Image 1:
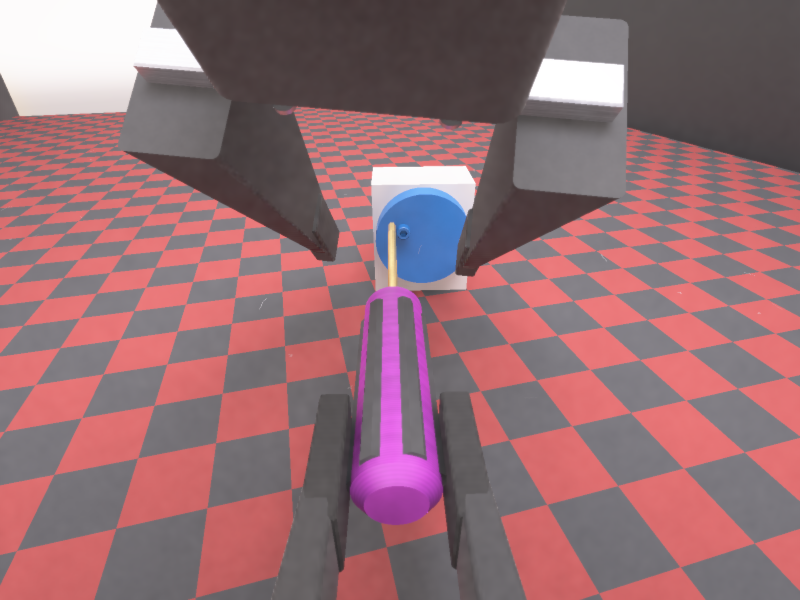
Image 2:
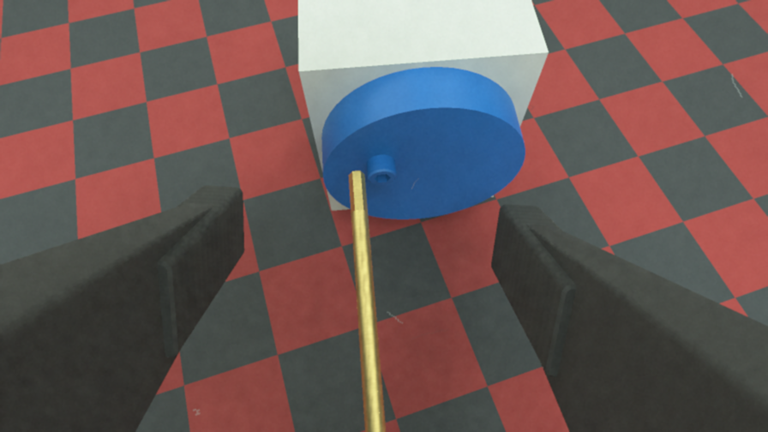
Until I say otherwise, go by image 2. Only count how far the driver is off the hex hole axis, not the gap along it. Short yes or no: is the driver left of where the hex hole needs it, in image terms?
Yes

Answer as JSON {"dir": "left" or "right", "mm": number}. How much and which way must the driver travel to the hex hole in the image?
{"dir": "right", "mm": 5.8}

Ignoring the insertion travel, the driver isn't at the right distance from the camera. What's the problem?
It's too close to the camera.
